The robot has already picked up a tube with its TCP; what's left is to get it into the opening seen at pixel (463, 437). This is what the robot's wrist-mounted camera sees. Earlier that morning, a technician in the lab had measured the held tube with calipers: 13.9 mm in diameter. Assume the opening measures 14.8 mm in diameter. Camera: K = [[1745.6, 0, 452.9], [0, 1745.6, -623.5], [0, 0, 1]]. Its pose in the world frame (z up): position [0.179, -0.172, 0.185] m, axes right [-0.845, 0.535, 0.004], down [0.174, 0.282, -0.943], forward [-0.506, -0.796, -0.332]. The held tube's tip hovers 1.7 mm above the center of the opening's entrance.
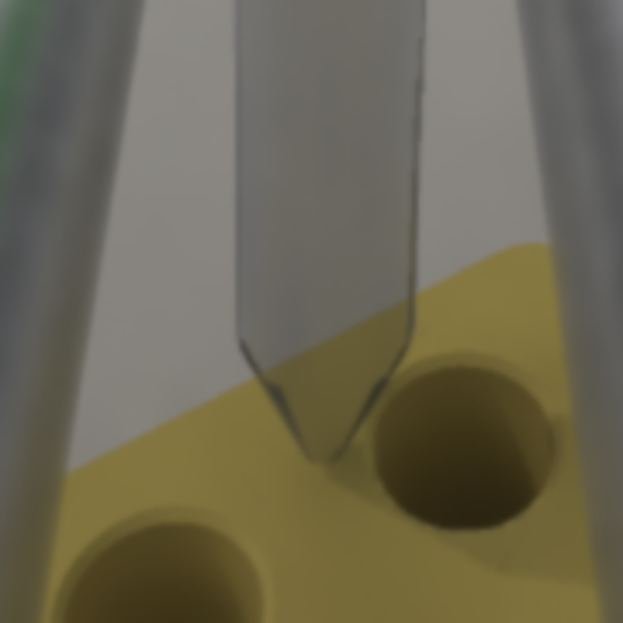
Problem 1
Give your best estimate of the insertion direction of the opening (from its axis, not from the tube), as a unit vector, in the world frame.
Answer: [0.00, 0.00, -1.00]
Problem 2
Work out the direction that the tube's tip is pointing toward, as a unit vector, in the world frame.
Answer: [0.05, 0.02, -1.00]
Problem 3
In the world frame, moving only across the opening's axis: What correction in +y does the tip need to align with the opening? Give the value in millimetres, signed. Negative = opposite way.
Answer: 4
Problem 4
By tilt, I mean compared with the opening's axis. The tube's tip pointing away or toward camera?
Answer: toward
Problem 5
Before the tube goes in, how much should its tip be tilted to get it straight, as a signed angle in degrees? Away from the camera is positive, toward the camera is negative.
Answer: +2°
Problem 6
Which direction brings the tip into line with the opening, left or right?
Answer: right
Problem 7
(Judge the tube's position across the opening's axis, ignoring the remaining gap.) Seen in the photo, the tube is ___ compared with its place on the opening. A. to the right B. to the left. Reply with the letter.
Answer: B
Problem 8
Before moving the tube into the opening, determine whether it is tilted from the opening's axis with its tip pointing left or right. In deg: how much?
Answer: left, 2°
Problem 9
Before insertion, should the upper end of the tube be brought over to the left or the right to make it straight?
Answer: left
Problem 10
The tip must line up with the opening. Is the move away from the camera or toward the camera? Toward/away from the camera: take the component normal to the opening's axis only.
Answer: away
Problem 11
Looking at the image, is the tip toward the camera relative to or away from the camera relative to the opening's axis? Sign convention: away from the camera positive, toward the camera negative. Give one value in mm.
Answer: -2
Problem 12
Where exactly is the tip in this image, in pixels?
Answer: [323, 445]
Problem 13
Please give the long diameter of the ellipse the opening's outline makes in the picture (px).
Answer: 182 px
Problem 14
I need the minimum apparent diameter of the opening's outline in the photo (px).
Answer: 165 px
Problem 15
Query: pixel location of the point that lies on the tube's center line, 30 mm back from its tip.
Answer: [328, 133]
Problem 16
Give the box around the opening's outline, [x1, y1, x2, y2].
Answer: [373, 359, 555, 524]
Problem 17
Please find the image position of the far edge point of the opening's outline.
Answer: [459, 359]
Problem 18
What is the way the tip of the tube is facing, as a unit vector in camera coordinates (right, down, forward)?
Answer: [-0.03, 0.96, 0.29]
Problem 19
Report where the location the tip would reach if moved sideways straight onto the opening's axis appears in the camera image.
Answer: [464, 422]
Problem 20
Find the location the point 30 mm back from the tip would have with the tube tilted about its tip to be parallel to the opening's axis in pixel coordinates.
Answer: [314, 145]
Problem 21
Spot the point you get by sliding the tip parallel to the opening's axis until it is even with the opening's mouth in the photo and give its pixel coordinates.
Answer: [323, 461]
